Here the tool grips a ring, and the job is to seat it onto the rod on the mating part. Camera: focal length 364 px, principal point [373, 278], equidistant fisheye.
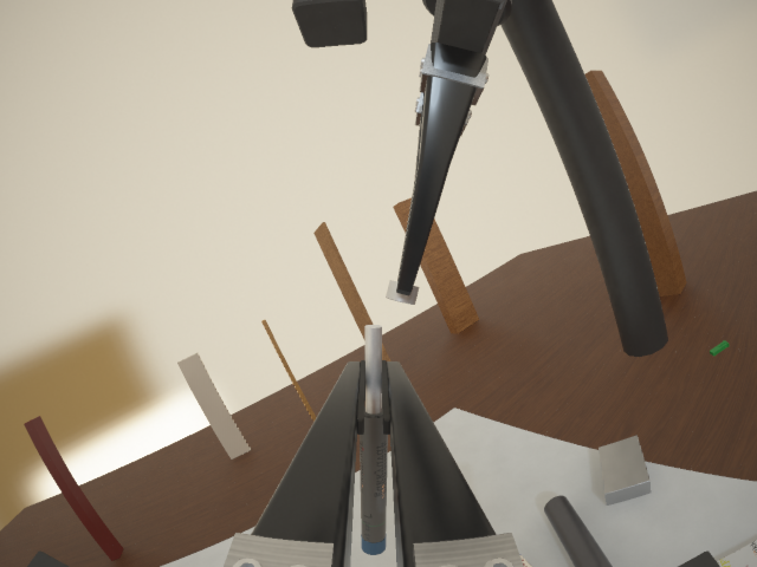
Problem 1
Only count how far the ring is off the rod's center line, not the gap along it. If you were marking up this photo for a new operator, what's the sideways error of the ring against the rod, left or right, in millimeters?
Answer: Right, 10 mm

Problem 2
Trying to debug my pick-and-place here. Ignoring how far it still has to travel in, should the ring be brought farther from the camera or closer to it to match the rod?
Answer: Closer

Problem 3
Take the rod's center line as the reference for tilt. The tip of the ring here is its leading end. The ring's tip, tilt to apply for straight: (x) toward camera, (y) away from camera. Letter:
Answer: y

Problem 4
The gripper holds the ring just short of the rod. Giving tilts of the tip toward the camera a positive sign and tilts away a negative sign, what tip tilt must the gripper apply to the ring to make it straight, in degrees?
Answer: -4°

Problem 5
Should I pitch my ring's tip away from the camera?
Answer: Yes.

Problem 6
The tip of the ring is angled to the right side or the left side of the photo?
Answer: It is angled to the left side.

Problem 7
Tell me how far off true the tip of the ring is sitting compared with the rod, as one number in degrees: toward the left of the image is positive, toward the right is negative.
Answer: 13°
